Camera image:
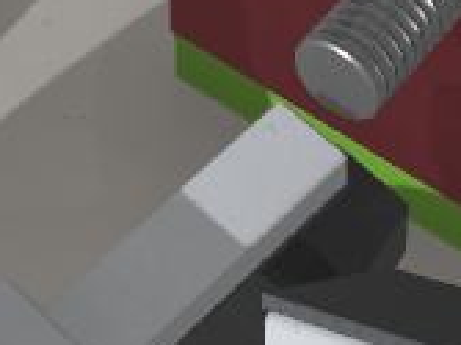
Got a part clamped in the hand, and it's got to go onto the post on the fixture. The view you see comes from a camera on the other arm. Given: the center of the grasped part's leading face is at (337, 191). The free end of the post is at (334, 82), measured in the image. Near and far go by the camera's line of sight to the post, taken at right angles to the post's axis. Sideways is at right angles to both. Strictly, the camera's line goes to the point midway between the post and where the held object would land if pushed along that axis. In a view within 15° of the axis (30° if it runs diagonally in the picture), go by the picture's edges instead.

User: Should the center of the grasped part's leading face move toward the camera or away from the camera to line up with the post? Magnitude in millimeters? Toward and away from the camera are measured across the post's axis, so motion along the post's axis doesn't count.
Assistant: toward, 21 mm
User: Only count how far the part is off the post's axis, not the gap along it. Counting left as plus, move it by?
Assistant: 11 mm
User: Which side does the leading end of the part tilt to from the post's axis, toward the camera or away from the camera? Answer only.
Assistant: toward
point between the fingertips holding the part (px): (316, 206)
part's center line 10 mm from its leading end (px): (304, 240)
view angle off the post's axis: 58°
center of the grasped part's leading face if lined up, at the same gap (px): (326, 90)
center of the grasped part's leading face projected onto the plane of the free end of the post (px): (344, 183)
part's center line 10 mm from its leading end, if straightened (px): (300, 234)
